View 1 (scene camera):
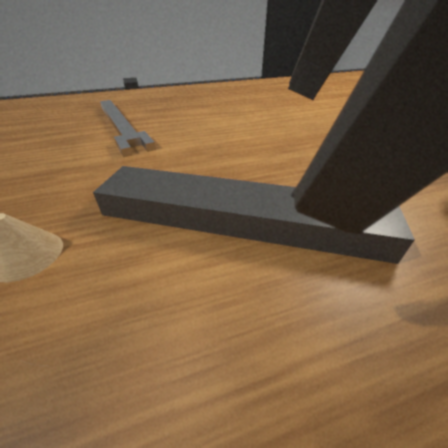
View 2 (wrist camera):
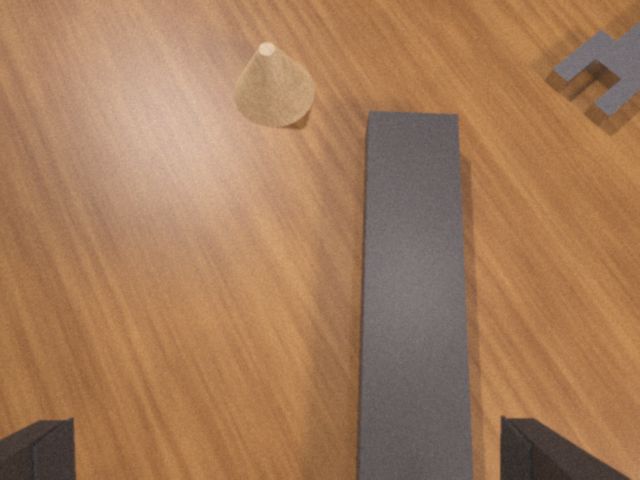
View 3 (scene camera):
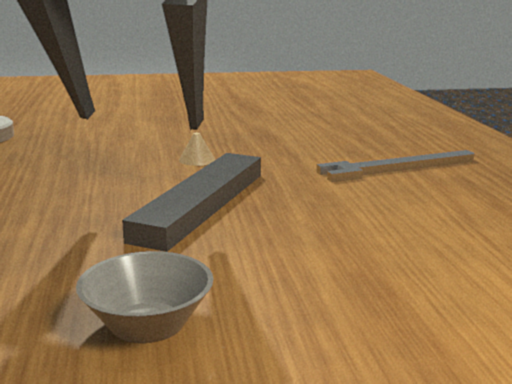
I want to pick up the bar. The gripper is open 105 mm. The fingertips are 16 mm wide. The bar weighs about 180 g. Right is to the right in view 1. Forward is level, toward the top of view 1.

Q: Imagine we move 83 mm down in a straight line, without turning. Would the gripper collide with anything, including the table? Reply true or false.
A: true
